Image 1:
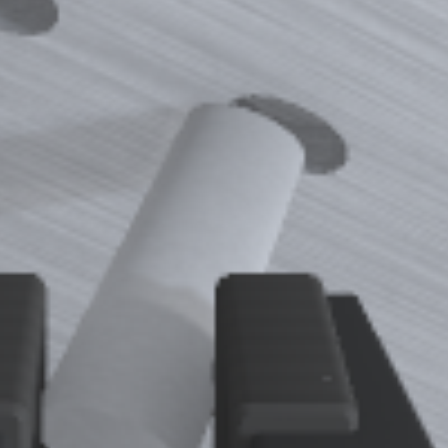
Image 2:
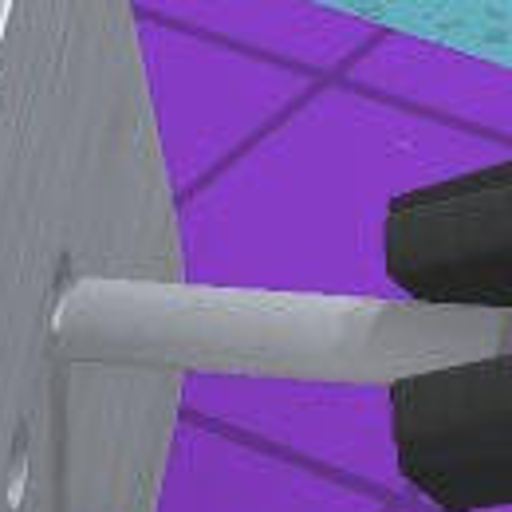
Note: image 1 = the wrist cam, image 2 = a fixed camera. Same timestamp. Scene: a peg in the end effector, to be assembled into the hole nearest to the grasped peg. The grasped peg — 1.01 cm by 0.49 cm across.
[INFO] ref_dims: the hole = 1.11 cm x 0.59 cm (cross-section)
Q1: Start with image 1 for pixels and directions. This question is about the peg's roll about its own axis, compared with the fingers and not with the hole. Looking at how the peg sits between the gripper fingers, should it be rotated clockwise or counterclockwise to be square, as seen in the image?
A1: Counterclockwise
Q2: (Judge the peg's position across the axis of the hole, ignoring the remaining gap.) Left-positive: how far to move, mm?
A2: -3.3 mm
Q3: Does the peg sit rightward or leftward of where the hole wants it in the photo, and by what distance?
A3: Leftward, 3.3 mm
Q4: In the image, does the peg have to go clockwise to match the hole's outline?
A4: Yes.
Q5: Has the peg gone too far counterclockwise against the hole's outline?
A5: Yes
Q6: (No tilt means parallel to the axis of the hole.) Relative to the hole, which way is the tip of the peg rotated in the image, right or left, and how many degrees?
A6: Right, 10 degrees
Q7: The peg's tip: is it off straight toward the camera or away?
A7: Away, by 6°.
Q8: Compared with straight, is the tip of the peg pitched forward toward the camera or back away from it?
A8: The tip is pitched back away from the camera.
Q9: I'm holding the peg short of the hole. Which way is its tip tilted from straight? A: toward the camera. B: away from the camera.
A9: B
